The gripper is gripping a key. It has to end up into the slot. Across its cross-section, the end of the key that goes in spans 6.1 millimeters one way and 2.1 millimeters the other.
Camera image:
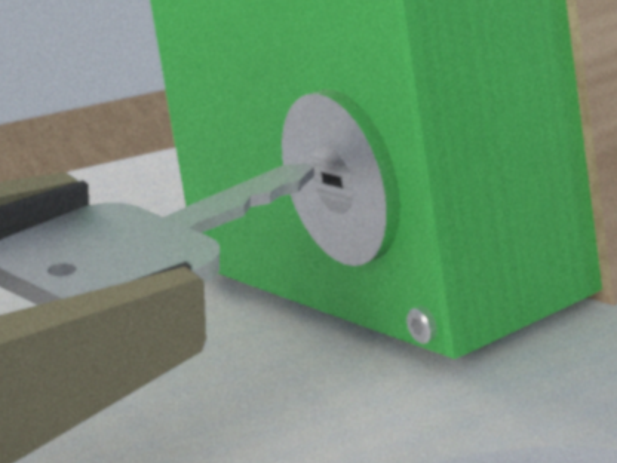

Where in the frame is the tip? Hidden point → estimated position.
(310, 170)

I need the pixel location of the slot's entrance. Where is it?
(332, 180)

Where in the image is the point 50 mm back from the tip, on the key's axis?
(76, 273)

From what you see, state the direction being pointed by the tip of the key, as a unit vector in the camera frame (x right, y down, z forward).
[0.53, -0.20, 0.83]

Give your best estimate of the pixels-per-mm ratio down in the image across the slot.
5.9

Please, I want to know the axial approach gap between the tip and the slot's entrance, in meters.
0.002 m

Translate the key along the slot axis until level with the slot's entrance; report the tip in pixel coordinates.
(319, 166)

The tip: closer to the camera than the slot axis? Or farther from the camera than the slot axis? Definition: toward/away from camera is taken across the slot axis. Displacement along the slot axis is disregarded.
Farther

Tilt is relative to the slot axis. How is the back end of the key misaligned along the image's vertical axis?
Tilted down

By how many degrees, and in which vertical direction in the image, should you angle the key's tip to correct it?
3° down

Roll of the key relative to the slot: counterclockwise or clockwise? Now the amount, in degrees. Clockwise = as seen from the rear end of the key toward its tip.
Clockwise, 14 degrees

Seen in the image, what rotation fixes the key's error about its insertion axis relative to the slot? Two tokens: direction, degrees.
anticlockwise 14

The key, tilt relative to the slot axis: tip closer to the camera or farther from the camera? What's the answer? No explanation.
Farther

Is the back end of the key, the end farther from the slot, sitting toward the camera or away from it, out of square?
Toward the camera
